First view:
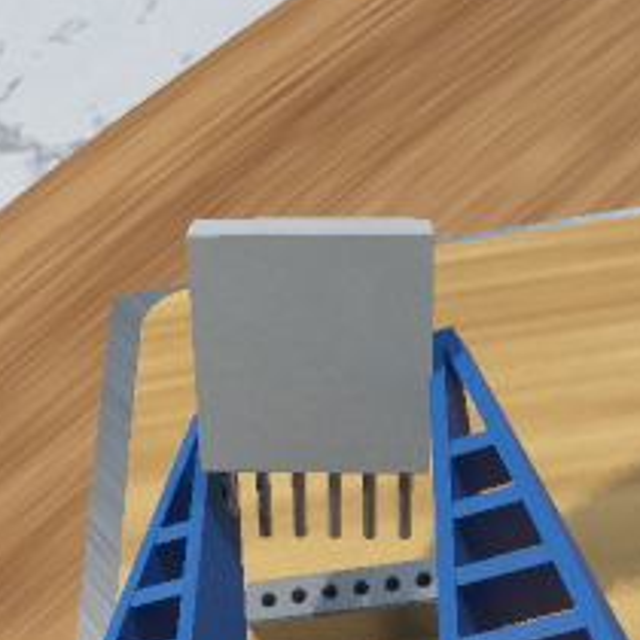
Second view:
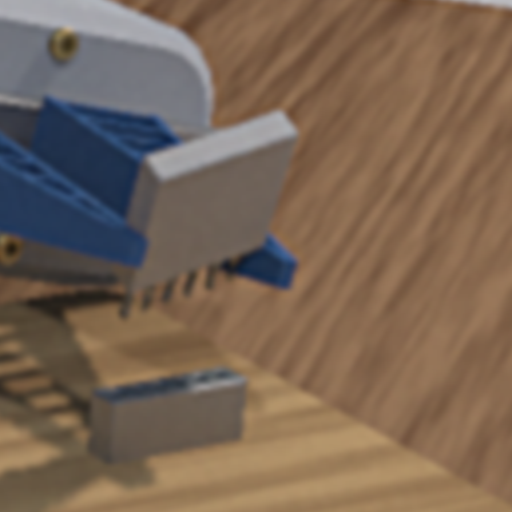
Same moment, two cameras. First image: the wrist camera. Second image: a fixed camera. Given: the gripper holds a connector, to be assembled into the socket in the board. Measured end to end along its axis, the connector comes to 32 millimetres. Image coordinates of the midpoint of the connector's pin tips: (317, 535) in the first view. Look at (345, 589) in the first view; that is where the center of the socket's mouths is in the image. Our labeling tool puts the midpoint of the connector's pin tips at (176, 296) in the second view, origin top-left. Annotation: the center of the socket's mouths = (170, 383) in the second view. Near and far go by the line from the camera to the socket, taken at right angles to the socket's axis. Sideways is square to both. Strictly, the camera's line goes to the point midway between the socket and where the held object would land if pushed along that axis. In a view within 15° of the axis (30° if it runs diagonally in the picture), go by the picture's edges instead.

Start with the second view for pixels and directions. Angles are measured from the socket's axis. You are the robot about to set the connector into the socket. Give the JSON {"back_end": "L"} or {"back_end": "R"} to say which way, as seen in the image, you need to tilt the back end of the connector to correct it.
{"back_end": "L"}
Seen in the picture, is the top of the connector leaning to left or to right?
right
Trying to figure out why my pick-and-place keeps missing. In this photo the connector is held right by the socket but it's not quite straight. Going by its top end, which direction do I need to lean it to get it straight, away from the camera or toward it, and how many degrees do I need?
Away from the camera, 30°
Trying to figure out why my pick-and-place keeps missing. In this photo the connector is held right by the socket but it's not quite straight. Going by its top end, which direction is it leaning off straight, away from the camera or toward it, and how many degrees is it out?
Toward the camera, 30°
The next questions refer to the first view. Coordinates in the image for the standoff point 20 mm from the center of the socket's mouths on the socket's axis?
(299, 497)
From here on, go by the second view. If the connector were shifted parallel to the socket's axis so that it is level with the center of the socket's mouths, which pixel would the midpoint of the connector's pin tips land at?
(169, 383)
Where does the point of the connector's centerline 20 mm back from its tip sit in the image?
(204, 203)
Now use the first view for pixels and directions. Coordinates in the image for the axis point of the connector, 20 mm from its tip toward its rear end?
(313, 351)
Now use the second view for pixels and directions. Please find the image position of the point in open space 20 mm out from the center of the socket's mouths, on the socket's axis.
(181, 247)
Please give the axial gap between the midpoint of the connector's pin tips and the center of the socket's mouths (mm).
12.7
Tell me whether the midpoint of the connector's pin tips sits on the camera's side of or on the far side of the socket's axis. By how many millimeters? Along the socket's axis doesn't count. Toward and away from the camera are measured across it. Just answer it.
0.1 mm to the far side
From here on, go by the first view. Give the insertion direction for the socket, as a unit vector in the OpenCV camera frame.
[0.20, 0.56, 0.80]
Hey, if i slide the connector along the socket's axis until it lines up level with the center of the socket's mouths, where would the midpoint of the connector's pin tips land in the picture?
(345, 590)
